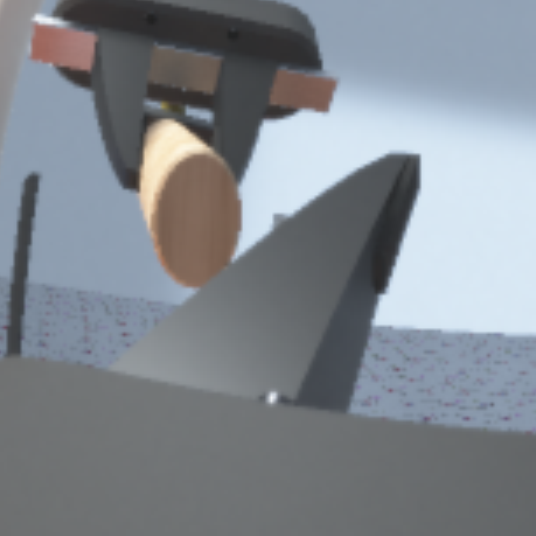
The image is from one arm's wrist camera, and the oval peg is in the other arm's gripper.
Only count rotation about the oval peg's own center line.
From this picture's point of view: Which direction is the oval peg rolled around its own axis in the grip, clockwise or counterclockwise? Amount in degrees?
4° counterclockwise
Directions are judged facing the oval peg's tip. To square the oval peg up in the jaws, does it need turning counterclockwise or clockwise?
clockwise
